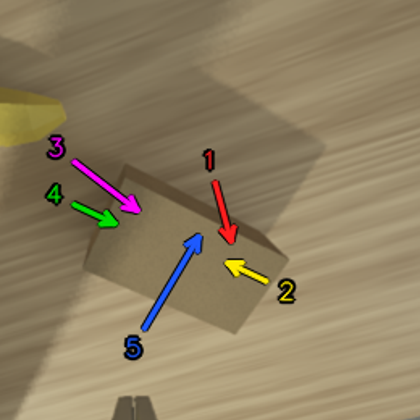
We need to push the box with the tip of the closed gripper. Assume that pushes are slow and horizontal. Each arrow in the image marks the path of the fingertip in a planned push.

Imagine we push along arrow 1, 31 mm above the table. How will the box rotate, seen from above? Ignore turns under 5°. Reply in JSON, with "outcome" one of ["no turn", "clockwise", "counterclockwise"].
{"outcome": "clockwise"}
